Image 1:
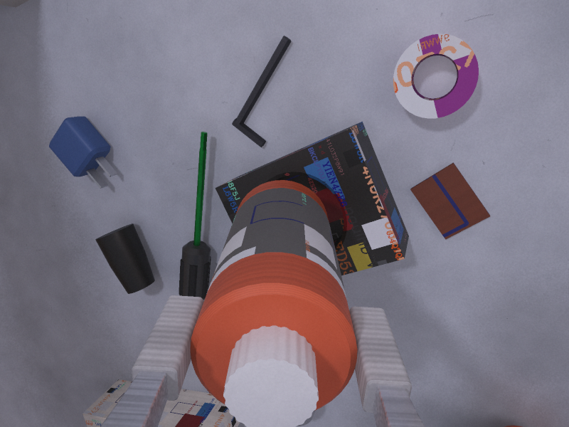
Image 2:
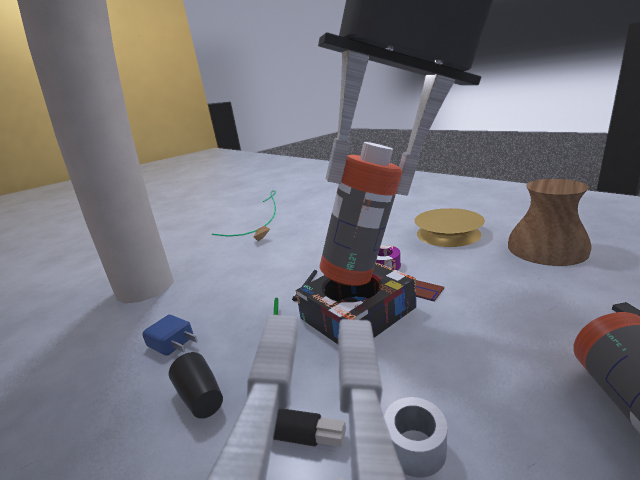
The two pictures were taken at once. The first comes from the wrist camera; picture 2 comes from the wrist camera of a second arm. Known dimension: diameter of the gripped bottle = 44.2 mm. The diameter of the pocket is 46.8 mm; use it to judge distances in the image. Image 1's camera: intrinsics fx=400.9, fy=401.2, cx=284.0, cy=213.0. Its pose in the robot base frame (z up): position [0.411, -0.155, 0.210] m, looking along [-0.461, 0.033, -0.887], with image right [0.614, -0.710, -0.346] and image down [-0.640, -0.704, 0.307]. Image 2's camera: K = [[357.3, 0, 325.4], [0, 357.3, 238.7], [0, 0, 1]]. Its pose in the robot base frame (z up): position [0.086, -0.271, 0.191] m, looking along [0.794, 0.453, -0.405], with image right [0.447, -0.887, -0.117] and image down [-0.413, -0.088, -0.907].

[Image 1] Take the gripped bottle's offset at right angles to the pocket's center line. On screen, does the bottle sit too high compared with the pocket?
Yes

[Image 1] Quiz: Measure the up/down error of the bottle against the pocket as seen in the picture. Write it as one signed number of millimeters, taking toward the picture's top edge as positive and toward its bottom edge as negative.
+2.4 mm

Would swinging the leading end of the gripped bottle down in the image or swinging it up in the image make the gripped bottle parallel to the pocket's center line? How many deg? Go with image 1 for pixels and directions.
Down, 2°

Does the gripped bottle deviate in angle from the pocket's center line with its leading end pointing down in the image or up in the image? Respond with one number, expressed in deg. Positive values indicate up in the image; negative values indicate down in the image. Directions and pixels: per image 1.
2

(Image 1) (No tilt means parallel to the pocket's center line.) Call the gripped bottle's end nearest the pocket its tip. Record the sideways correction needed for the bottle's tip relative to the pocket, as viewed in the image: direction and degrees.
Right, 19°

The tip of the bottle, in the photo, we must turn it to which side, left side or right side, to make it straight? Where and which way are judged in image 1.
right
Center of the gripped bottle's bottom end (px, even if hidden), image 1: (281, 223)
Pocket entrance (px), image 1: (297, 221)
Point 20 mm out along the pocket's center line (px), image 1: (283, 235)
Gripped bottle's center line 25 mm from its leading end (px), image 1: (280, 245)
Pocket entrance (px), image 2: (351, 285)
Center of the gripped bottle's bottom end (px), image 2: (344, 273)
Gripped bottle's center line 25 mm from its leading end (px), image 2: (351, 246)
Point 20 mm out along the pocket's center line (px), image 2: (349, 264)
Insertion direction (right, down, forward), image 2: [0.12, 0.91, 0.41]
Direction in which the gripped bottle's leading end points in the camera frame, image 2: [-0.21, 0.91, 0.35]
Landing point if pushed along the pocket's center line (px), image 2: (345, 285)
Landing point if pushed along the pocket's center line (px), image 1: (289, 215)

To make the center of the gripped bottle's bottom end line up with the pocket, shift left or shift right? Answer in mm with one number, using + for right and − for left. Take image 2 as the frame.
4.6

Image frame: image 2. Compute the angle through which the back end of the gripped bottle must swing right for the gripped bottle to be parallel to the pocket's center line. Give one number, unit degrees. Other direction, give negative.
-19

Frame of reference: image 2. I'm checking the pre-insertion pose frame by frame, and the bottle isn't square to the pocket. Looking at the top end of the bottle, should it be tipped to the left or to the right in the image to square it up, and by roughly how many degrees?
To the left, about 19°
